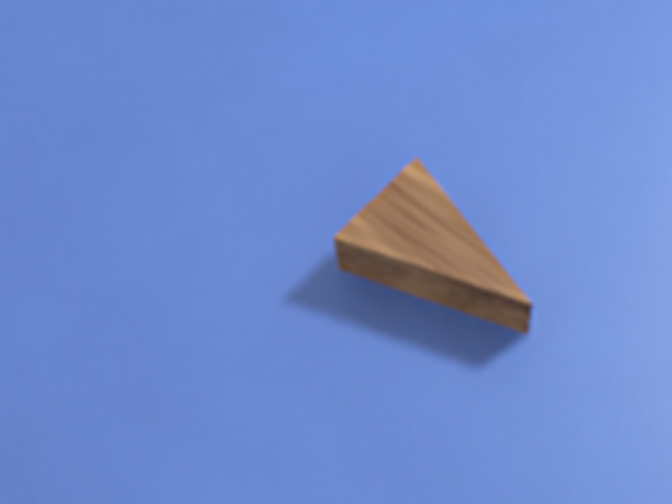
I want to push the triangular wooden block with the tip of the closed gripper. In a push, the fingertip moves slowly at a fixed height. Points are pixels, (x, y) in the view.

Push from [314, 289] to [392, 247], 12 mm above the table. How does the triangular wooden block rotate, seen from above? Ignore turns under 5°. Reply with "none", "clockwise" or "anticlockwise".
clockwise

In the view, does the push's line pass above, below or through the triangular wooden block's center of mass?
Above it

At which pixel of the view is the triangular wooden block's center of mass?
[426, 247]

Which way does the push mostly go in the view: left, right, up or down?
right
